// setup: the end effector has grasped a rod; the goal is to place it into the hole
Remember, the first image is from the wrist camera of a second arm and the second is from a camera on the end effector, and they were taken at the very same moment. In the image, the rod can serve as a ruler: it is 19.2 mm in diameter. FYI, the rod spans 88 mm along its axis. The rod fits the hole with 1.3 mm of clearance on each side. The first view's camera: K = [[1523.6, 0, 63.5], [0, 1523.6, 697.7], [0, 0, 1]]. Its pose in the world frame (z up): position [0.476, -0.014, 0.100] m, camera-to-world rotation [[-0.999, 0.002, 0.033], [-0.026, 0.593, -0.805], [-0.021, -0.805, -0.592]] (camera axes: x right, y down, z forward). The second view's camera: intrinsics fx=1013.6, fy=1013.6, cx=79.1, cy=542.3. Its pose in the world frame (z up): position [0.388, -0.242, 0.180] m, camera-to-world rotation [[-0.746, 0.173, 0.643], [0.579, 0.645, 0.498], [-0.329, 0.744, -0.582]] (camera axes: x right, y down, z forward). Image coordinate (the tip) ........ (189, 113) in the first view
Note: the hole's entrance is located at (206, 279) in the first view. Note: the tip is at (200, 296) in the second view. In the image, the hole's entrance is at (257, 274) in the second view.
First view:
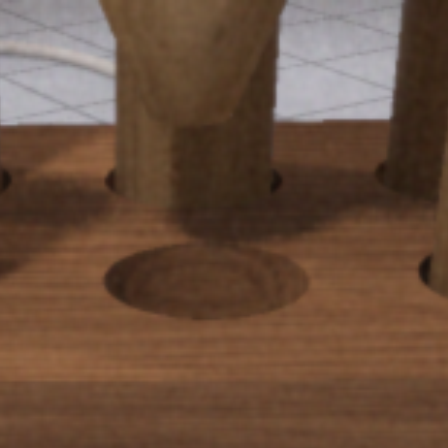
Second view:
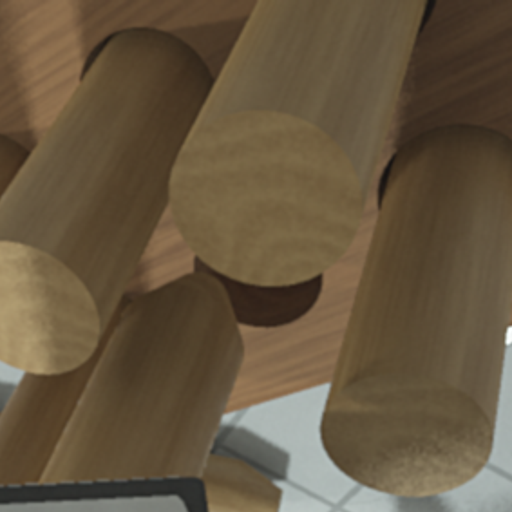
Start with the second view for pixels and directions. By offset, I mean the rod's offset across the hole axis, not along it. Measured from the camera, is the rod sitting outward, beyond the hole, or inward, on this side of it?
Inward
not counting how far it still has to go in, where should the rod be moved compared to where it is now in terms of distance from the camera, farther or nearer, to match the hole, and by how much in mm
farther, 3.6 mm
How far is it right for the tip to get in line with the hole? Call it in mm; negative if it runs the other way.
7.0
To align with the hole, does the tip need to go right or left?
Right
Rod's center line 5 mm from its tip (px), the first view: (191, 63)
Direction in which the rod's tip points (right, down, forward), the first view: [0.02, 0.81, 0.59]
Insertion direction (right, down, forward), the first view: [0.02, 0.81, 0.59]
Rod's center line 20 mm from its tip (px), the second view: (164, 380)
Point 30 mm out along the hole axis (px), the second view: (211, 393)
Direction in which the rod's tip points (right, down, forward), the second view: [0.33, -0.74, 0.58]
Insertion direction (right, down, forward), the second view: [0.33, -0.74, 0.58]
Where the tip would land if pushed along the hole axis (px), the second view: (224, 241)
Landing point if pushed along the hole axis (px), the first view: (185, 253)
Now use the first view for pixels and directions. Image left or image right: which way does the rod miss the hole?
Image left
